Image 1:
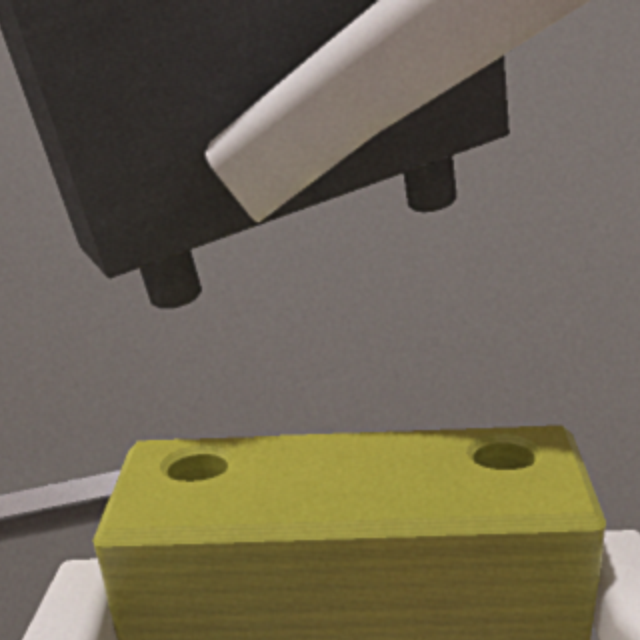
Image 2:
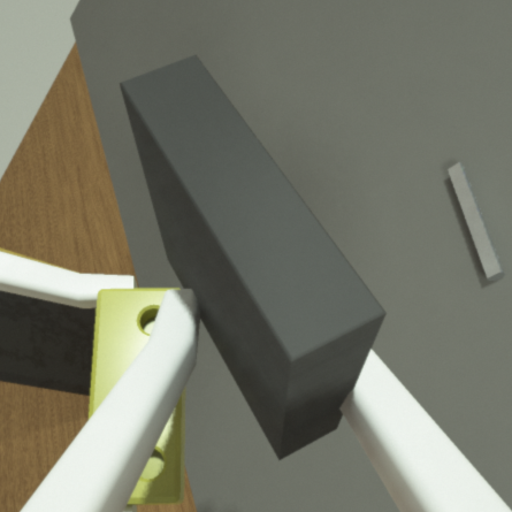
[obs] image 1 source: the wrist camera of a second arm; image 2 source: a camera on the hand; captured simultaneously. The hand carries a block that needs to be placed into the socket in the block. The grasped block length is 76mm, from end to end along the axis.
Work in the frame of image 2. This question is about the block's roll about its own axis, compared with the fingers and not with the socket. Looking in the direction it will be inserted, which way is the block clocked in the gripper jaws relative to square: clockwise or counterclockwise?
Counterclockwise

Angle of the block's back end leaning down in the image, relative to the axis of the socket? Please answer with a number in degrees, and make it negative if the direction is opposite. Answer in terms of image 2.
-8

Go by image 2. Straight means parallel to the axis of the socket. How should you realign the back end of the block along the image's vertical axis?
Tilt it down

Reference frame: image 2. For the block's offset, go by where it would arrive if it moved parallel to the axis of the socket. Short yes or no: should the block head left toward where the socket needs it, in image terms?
Yes

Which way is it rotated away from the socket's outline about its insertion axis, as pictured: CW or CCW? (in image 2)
CCW

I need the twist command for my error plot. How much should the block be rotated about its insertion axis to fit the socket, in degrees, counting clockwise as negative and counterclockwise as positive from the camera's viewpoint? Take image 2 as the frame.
-27°

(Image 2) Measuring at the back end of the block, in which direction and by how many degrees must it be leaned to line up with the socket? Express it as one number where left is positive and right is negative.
-4°

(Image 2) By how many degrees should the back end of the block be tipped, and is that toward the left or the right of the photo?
4°, toward the right.

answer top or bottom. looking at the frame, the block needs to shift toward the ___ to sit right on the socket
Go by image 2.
bottom

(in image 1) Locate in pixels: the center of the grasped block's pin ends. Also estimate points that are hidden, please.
(309, 249)

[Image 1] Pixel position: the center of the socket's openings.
(349, 457)

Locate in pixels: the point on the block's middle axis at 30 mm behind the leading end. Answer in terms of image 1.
(267, 49)

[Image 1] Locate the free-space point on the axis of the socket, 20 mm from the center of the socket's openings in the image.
(343, 332)

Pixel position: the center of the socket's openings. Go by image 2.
(151, 388)

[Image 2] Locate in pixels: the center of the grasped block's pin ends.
(246, 351)

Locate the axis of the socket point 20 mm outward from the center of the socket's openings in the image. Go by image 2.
(143, 374)

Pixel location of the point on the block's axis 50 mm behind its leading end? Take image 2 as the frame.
(240, 260)

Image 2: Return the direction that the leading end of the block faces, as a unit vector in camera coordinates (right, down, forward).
[0.03, 0.46, 0.89]

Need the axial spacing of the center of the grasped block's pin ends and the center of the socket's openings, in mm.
22.4 mm

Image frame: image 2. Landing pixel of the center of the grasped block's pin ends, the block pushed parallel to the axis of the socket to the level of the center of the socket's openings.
(243, 369)

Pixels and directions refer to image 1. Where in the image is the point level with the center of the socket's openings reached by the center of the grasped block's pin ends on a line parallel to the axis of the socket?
(317, 376)
